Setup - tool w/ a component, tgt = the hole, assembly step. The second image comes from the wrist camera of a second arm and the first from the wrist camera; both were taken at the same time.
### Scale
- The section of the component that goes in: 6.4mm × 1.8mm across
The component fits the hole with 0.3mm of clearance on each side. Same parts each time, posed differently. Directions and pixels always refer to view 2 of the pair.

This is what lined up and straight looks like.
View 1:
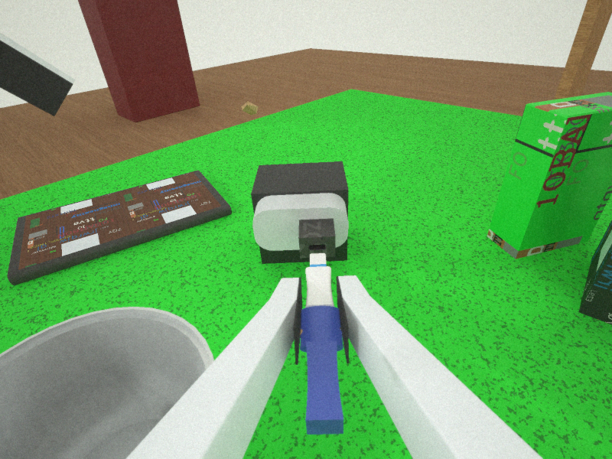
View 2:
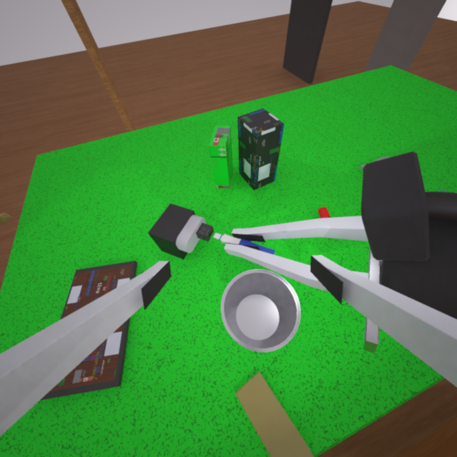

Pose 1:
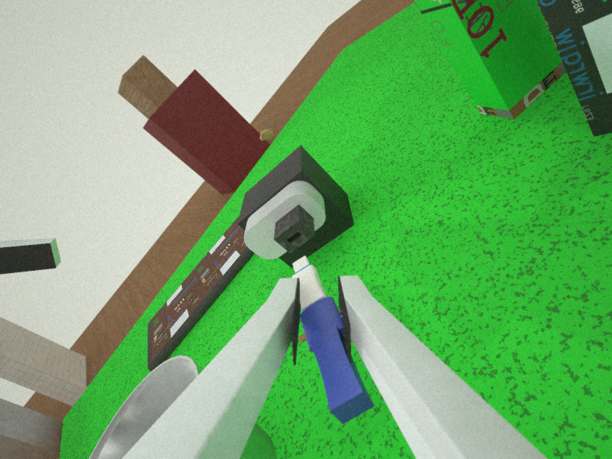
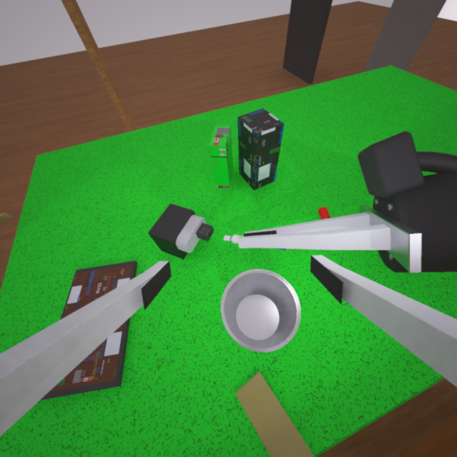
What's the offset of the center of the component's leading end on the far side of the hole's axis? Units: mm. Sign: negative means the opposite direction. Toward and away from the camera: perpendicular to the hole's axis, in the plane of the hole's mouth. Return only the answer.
2.3
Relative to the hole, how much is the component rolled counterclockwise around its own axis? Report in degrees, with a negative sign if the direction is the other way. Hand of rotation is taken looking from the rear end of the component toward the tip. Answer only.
-12
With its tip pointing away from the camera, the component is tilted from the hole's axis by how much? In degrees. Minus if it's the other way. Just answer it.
-7
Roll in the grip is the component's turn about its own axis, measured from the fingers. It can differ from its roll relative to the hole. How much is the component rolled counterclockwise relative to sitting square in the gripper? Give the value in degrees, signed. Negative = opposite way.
28
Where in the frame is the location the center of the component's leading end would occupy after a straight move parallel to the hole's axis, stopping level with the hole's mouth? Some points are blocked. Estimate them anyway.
(211, 233)
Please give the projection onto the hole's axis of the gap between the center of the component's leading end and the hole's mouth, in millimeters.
15.8 mm

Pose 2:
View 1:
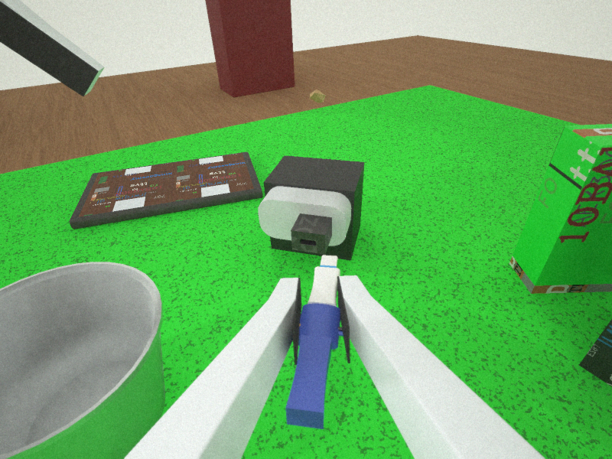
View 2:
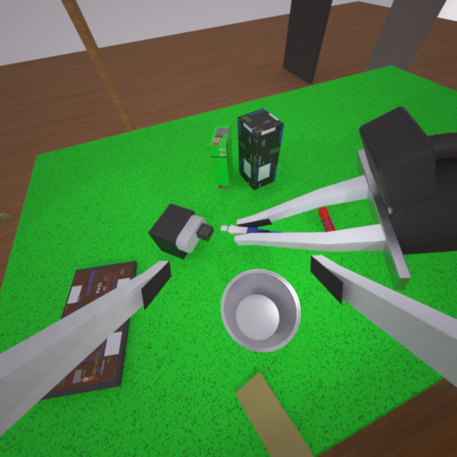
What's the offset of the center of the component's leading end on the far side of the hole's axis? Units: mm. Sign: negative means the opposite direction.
5.0
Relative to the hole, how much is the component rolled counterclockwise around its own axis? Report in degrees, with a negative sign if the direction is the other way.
0
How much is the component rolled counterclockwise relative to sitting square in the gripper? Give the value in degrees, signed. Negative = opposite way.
-2
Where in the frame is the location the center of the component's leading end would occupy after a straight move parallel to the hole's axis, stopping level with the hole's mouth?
(214, 225)
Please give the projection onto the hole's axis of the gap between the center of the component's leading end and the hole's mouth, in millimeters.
8.4 mm

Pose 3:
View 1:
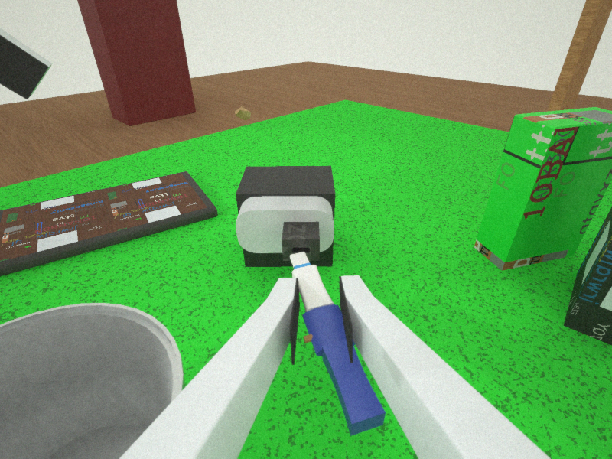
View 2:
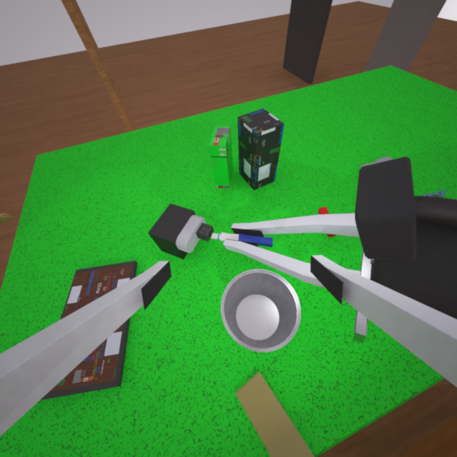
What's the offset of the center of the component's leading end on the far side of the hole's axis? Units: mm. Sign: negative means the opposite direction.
-0.3
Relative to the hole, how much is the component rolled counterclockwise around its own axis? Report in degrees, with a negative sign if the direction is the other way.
2
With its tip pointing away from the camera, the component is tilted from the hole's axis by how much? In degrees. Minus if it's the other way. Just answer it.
-12
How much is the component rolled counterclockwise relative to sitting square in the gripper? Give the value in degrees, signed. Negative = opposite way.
-1
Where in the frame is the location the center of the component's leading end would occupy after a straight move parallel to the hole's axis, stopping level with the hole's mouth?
(210, 235)
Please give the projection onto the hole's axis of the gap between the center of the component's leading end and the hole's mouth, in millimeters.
2.3 mm

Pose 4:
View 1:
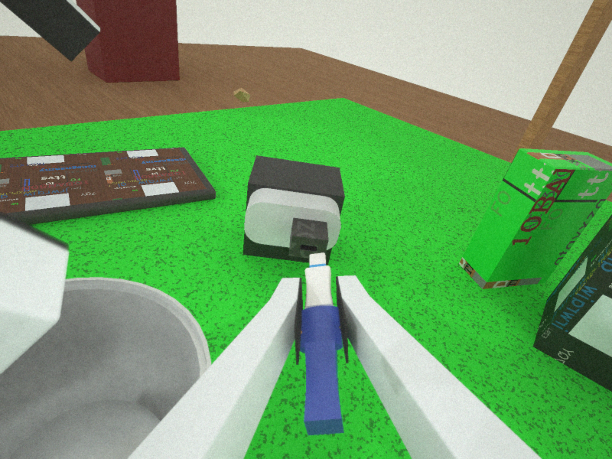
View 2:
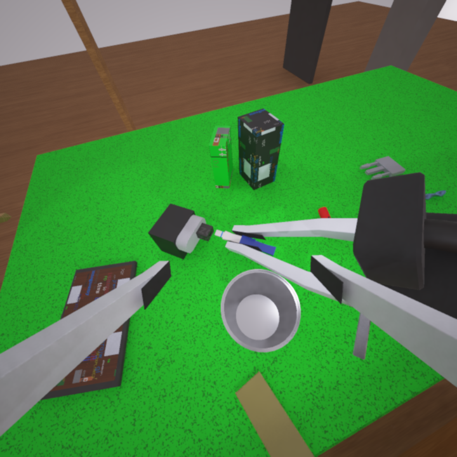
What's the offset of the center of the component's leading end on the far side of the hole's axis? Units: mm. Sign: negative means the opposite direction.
0.9
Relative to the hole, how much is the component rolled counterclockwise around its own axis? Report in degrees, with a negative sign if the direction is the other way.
18
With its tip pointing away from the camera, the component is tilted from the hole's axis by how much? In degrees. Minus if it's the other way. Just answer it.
0
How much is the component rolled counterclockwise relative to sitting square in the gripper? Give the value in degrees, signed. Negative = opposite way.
6
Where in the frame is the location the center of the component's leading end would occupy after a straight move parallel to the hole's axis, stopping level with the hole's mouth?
(211, 231)
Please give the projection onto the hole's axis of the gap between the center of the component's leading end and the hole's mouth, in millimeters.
5.1 mm

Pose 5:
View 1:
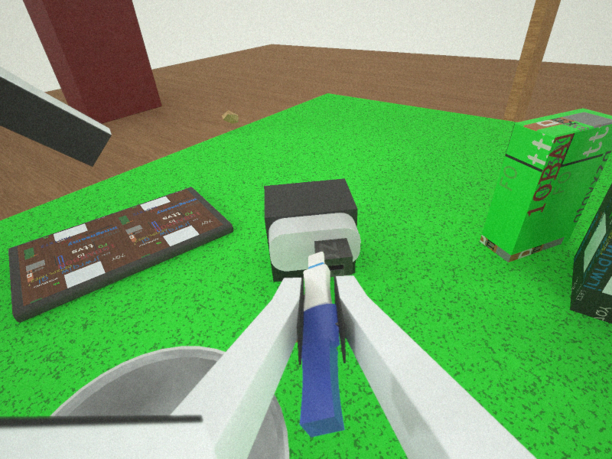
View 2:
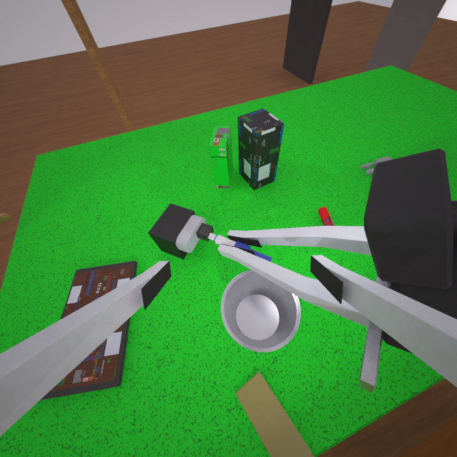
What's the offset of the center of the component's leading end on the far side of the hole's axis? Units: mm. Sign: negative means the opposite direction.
-14.9
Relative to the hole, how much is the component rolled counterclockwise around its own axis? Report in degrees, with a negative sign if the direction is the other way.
21
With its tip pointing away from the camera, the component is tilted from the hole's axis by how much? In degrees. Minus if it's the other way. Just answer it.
4
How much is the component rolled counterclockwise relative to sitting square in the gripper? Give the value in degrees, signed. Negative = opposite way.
21
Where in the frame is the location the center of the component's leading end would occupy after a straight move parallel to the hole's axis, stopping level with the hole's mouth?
(205, 234)
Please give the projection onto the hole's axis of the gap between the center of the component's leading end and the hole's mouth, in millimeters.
5.0 mm
